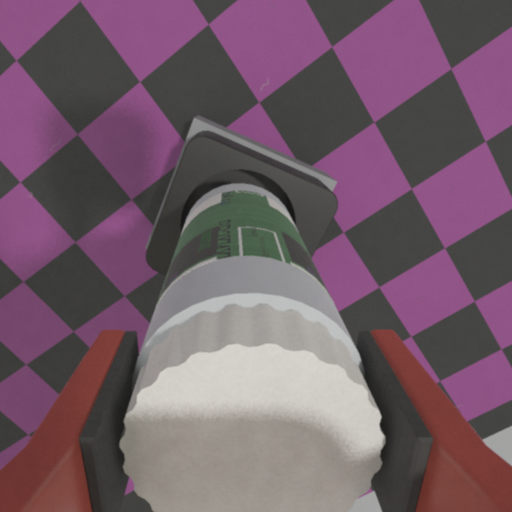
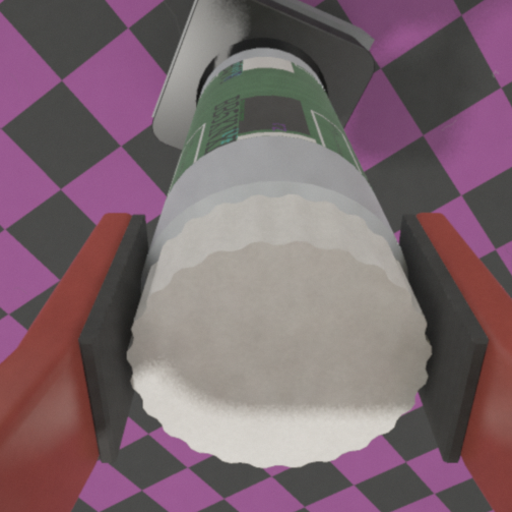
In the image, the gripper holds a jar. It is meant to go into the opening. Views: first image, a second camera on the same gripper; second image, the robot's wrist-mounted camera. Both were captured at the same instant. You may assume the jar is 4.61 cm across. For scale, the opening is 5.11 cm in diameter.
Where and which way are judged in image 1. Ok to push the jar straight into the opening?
Yes. It's lined up and straight, so guide it straight in.
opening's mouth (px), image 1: [238, 227]
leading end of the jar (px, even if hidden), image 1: [238, 236]
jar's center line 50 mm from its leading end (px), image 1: [241, 289]
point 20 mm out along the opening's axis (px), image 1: [239, 242]
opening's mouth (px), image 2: [262, 104]
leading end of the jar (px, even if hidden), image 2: [262, 109]
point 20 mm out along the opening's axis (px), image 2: [263, 122]
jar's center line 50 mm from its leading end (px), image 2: [266, 171]
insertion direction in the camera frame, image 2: [0.00, -0.38, 0.93]
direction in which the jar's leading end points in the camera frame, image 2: [0.00, -0.38, 0.93]
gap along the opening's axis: 9.5 mm
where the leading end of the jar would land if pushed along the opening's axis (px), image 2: [262, 101]
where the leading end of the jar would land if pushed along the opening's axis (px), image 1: [238, 230]
